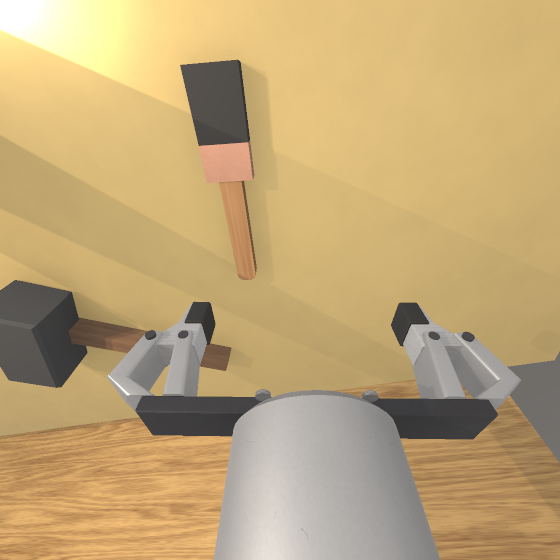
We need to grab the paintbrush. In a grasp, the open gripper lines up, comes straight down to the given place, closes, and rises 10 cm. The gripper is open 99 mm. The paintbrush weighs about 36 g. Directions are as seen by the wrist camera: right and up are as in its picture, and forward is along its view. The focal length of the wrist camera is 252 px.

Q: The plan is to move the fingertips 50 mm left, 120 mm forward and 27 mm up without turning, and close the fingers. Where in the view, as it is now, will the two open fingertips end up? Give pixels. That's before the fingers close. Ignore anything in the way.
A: (195, 272) and (292, 272)

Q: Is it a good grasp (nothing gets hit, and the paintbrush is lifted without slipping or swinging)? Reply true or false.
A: true
